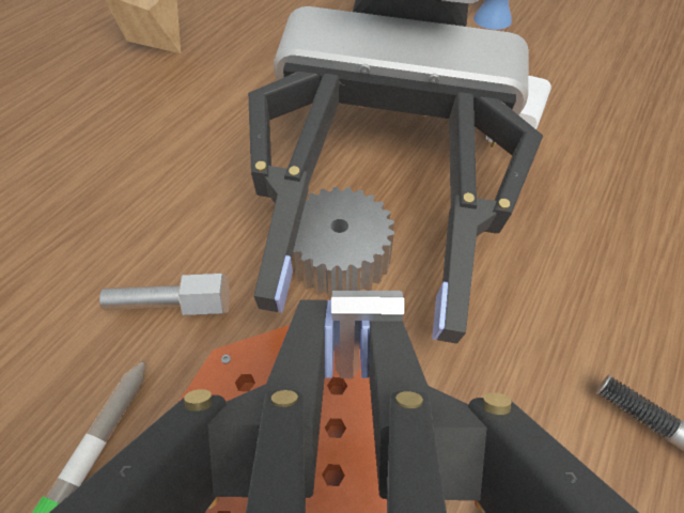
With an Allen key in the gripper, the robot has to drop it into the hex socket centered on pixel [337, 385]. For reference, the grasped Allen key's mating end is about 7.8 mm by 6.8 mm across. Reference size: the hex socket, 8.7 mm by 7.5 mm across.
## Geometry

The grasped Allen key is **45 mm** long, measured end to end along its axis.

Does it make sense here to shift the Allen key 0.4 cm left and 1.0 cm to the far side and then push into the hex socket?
Yes. It's already straight, so go ahead.
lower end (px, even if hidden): [346, 369]
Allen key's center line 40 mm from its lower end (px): [347, 306]
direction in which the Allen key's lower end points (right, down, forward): [0.01, 0.59, 0.81]
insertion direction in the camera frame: [0.01, 0.59, 0.81]
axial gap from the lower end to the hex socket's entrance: 4.0 cm
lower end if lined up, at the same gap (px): [335, 340]
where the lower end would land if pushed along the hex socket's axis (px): [346, 411]
